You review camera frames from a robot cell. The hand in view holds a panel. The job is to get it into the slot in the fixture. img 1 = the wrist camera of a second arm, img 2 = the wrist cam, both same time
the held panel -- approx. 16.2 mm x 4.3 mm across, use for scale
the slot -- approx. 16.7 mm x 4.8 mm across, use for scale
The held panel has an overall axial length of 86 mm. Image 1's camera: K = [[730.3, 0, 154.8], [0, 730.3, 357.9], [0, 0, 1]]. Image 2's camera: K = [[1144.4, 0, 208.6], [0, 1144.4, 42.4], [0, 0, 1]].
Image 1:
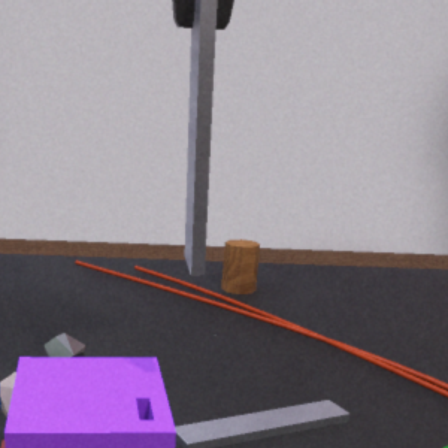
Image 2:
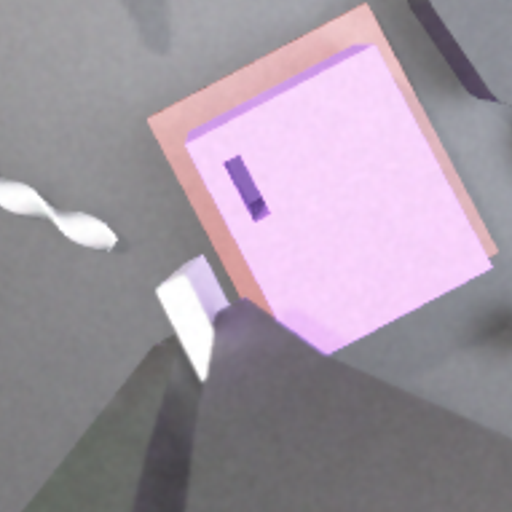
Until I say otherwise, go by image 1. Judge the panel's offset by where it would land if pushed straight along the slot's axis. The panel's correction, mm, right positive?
-13.6 mm

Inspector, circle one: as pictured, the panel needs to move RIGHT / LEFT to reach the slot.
Left

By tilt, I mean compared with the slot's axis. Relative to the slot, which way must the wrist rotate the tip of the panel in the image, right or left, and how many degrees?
Left, 2 degrees

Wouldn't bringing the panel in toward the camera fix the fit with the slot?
Yes

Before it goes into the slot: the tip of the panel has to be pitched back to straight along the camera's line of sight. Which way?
Toward the lens

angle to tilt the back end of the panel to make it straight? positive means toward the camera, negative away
-9°
